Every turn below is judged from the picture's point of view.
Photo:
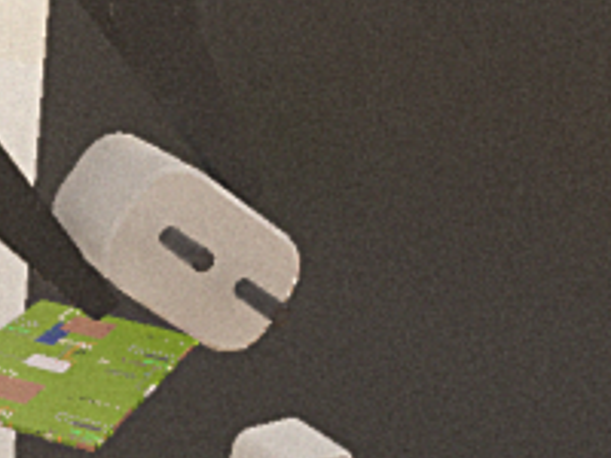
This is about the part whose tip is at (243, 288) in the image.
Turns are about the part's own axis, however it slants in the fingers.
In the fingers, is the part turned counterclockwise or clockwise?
Counterclockwise
